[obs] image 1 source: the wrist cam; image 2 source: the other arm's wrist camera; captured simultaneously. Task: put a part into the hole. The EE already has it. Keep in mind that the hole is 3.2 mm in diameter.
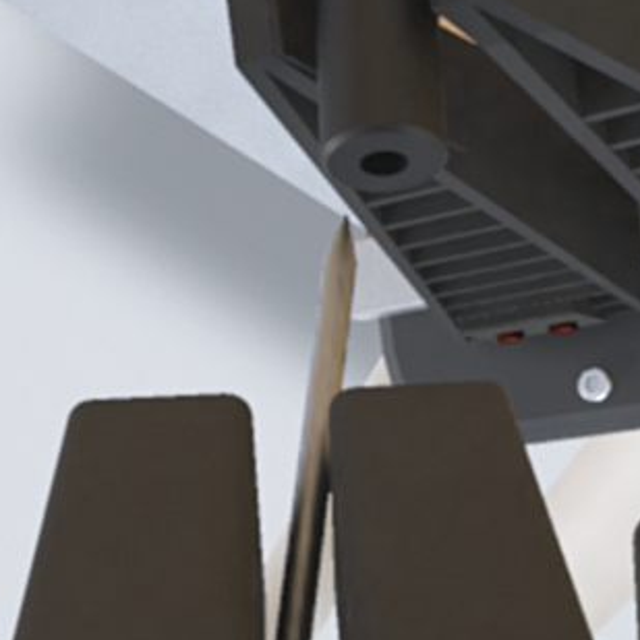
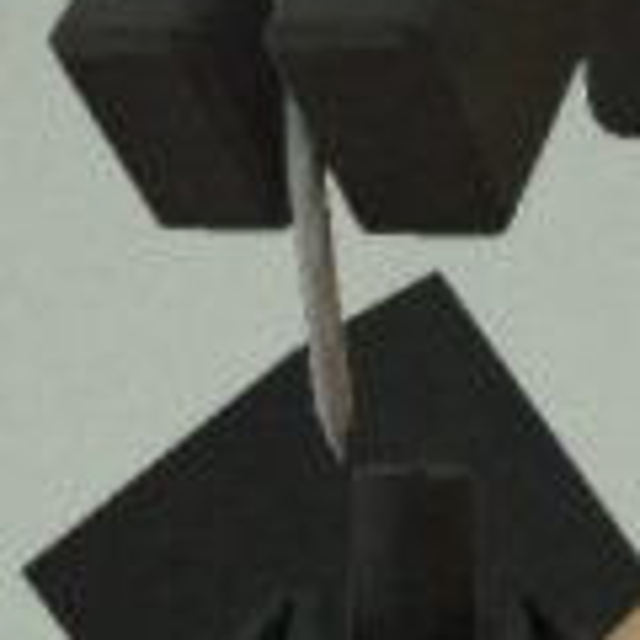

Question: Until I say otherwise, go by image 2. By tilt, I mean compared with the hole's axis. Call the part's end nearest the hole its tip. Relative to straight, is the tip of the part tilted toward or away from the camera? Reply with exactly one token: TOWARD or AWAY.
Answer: TOWARD
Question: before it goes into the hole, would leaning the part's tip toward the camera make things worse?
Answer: yes
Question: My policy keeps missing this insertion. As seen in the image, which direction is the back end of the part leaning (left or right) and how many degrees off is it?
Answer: Left, 7 degrees
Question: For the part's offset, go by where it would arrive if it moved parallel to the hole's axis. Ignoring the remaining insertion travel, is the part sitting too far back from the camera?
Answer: No.
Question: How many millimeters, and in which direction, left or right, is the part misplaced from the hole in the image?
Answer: 5 mm, left
